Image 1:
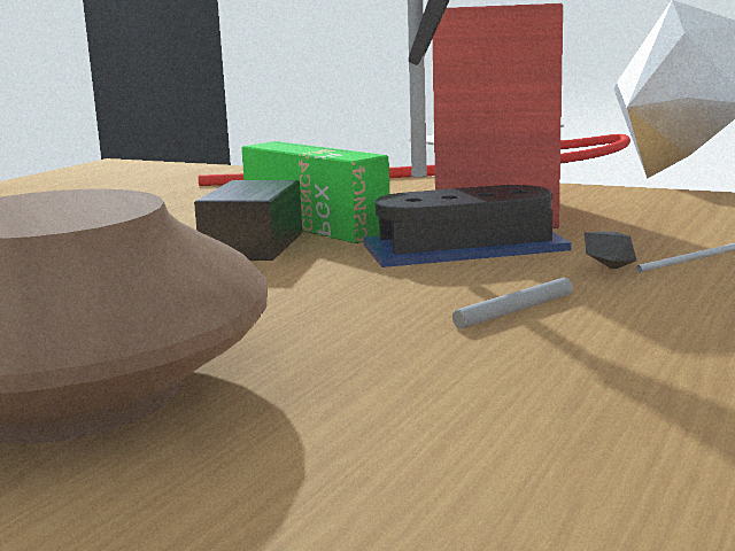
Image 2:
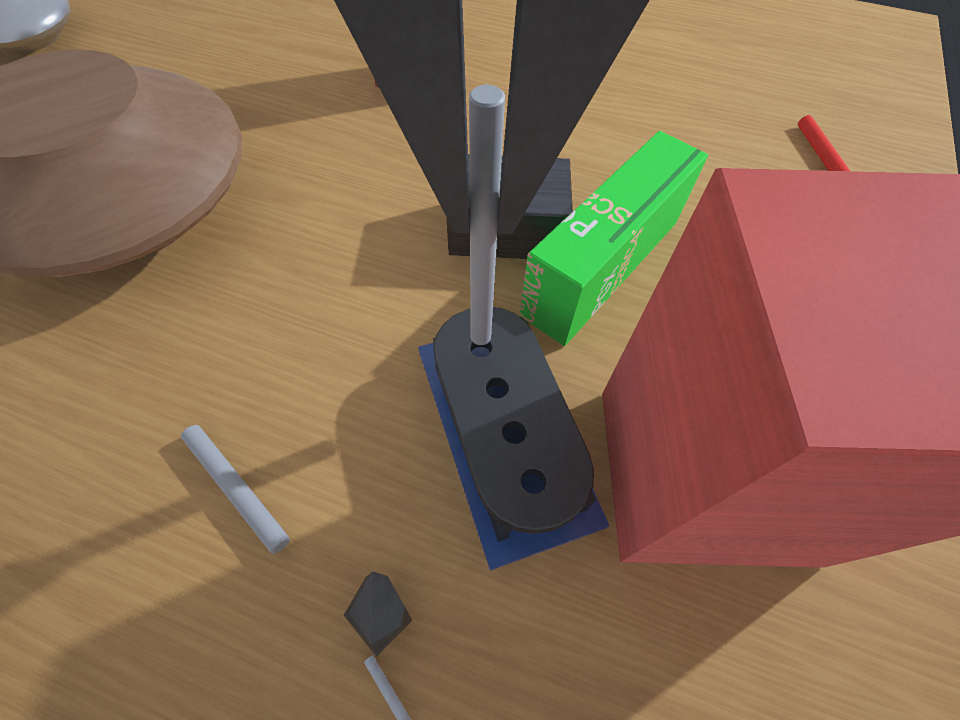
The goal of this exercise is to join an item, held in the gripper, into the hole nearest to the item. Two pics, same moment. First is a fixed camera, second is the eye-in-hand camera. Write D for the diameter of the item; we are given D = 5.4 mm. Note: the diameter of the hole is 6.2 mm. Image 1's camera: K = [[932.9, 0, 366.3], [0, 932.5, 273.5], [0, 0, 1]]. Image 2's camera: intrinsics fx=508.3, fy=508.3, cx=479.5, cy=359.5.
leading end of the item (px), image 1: x=419, y=176
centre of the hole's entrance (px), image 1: x=414, y=199
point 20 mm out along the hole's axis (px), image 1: x=412, y=144
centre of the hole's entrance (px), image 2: x=480, y=347
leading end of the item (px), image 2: x=480, y=337
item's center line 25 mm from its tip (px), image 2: x=482, y=276
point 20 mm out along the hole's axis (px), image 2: x=482, y=304
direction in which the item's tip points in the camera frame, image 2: [-0.01, 0.50, 0.87]
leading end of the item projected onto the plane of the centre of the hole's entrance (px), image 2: x=480, y=353
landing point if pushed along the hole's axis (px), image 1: x=419, y=199

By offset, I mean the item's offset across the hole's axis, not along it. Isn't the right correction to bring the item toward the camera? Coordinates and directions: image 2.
No

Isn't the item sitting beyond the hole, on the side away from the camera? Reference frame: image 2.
No
